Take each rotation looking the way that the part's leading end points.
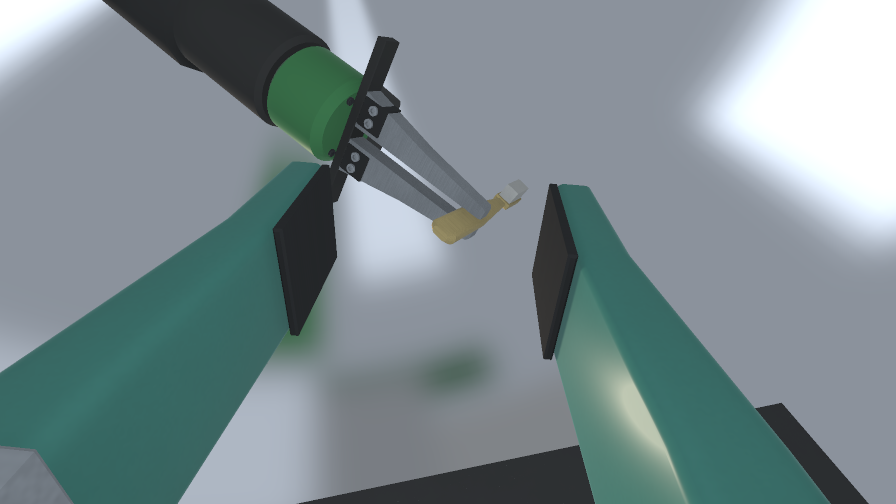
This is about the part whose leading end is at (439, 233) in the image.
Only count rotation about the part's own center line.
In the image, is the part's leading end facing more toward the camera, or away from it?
toward
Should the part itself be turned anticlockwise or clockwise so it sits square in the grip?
clockwise
